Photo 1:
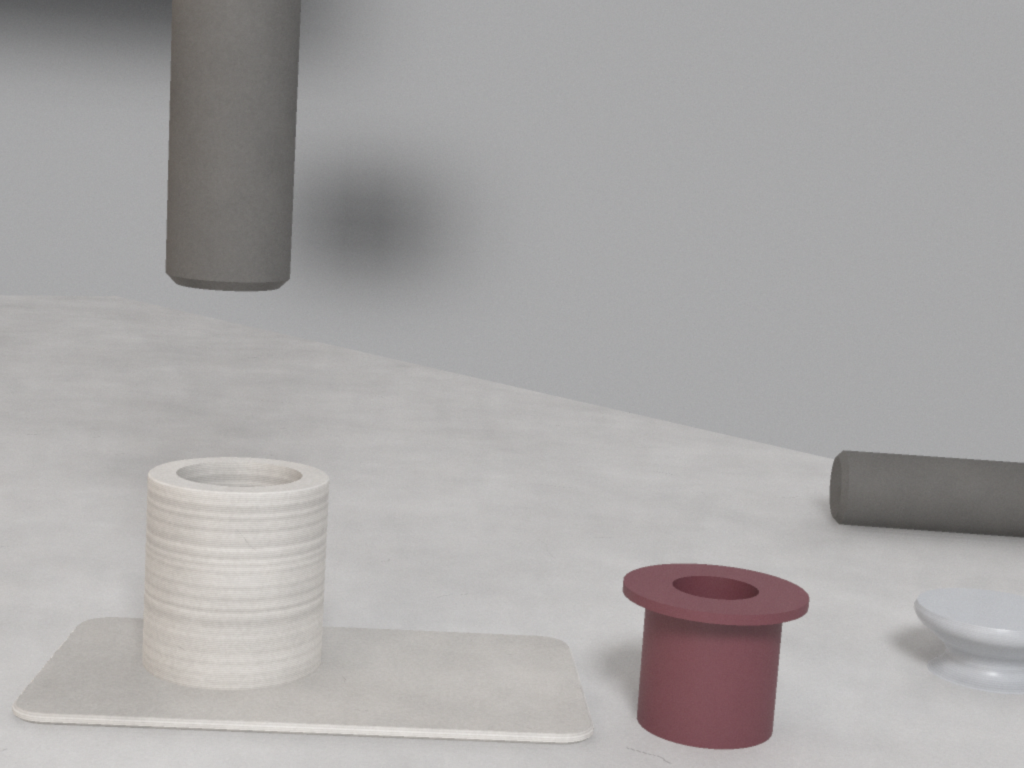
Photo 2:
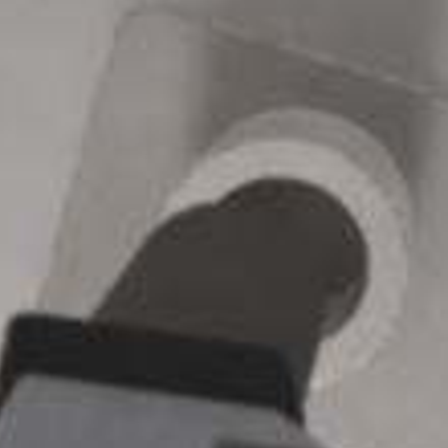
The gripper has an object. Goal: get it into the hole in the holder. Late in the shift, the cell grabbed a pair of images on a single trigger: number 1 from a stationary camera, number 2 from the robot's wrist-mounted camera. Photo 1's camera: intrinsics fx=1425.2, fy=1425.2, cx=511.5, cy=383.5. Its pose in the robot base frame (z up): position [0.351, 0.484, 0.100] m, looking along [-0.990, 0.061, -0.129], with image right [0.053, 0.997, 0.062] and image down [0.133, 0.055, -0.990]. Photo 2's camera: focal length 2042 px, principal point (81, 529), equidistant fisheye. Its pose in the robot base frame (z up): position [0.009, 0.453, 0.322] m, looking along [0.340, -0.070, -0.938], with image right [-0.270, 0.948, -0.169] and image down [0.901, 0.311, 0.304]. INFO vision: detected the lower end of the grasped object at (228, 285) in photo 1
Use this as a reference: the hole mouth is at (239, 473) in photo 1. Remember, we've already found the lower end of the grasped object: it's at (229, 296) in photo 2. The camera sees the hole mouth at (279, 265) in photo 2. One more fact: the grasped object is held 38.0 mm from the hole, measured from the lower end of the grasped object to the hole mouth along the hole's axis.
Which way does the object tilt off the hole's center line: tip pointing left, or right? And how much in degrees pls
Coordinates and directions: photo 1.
0 degrees
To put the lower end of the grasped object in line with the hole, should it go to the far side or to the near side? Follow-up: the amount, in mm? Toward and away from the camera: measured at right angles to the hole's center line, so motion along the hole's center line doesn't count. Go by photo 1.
2.5 mm to the near side
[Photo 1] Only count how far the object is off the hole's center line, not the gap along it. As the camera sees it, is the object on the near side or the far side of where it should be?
the far side
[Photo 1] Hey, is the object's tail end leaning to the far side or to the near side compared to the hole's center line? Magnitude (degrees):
2 degrees to the near side
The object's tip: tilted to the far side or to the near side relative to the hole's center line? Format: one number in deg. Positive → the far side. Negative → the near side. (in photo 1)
2
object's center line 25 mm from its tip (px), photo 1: (232, 159)
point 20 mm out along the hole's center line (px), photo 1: (243, 376)
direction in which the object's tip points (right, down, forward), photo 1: [-0.07, 0.98, 0.17]
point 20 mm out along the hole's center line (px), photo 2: (267, 293)
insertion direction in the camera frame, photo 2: [0.17, -0.30, 0.94]
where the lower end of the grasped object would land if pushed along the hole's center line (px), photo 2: (256, 243)
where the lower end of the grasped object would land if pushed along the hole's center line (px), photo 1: (221, 470)
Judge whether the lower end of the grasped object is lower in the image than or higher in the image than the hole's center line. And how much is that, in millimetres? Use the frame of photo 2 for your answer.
3.0 mm higher
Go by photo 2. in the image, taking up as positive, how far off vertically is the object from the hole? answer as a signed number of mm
+3.0 mm
